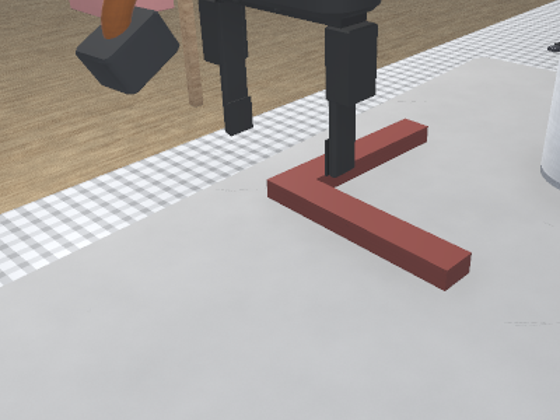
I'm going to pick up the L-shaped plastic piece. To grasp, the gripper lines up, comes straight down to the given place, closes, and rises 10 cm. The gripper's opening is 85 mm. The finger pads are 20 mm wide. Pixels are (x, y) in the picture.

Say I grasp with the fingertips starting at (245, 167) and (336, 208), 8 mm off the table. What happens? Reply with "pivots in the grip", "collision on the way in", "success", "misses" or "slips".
collision on the way in
